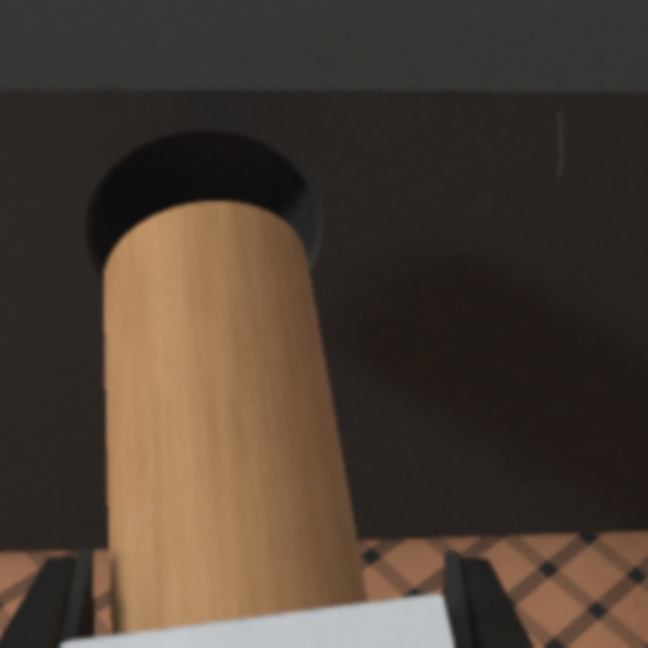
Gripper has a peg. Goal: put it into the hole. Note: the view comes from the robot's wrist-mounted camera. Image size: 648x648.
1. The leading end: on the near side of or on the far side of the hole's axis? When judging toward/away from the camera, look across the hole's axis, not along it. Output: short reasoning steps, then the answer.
Leading end at (206, 274), hole at (205, 230)
Gap along the axis ≈ 14.9 mm
Pushed straight in, it lands at (209, 192)
Its miss has a component of 38.7 px to the near side
Scale that way ≈ 7.16 px/mm
Offset = 38.7 / 7.16 = 5.4 mm
Answer: Near side
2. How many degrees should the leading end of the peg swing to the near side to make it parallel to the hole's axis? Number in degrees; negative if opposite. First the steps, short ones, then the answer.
If it were straight, the peg would be seen about 38° from end-on
It's seen about 48° from end-on
Its back end leans 48 - 38 = 10° to the far side, so its leading end points to the near side
Answer: -10
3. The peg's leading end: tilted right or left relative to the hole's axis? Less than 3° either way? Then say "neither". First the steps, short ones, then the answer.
Leading end at (206, 274)
30 mm back along its center line: (232, 532)
If it were straight, that would be at (199, 496)
The difference has a component of 34.7 px right
At about 11.61 px/mm, that's 34.7 / 11.61 = 3.0 mm
Its back end leans asin(3.0 / 30) = 6° that way, so its leading end points left
Answer: Left
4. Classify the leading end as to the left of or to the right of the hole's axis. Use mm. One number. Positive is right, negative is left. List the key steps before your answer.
Leading end at (206, 274), hole at (205, 230)
Gap along the axis ≈ 14.9 mm
Pushed straight in, it lands at (209, 192)
Its miss has a component of 2.6 px right
Scale that way ≈ 8.69 px/mm
Offset = 2.6 / 8.69 = 0.3 mm
Answer: +0.3
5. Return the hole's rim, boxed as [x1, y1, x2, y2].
[91, 136, 316, 319]
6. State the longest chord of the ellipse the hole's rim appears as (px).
226
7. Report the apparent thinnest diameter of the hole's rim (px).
184
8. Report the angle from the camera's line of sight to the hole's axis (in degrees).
36
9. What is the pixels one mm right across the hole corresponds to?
8.6
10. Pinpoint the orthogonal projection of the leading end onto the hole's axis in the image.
(202, 315)
